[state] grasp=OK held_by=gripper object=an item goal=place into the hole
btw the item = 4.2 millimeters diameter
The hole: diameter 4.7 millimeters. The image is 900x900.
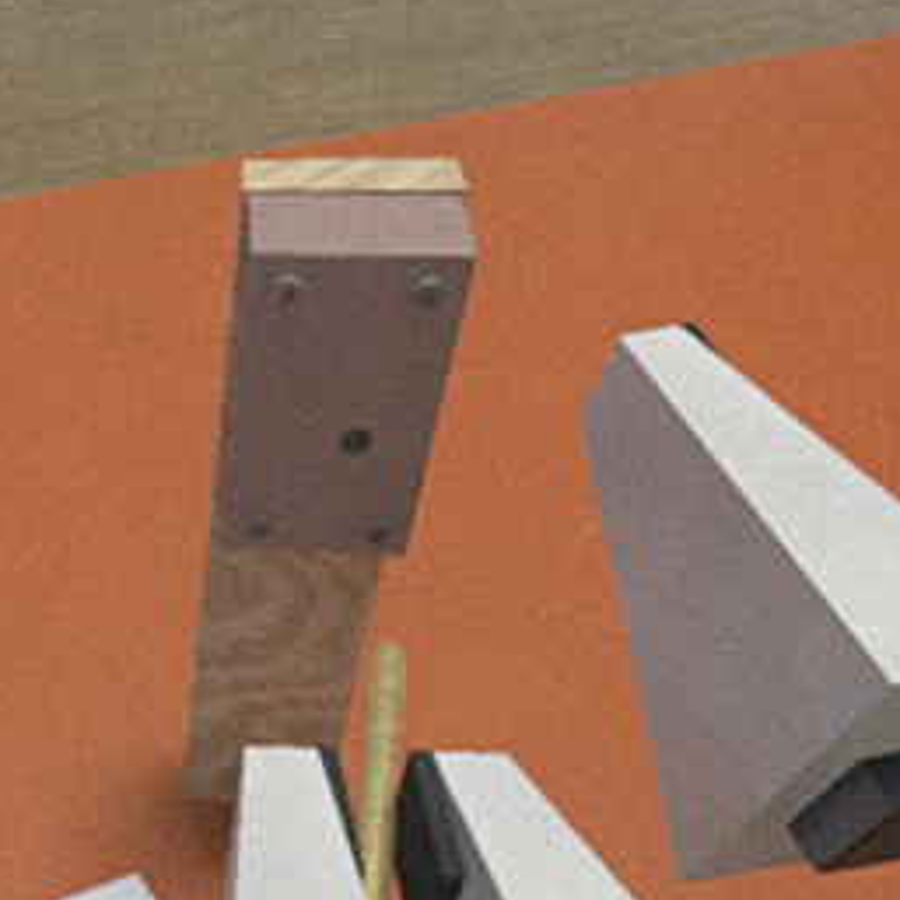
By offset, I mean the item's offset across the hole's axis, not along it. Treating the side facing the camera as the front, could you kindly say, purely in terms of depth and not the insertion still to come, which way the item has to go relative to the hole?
Toward the back

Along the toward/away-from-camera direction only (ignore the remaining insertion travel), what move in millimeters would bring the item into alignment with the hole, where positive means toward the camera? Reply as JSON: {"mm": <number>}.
{"mm": -2.2}

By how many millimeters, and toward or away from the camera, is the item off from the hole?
2.2 mm toward the camera.

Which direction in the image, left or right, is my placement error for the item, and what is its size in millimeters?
Right, 0.8 mm

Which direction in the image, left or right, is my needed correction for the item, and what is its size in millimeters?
Left, 0.8 mm

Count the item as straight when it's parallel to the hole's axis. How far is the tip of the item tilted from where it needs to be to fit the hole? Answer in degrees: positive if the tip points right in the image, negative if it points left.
+8°
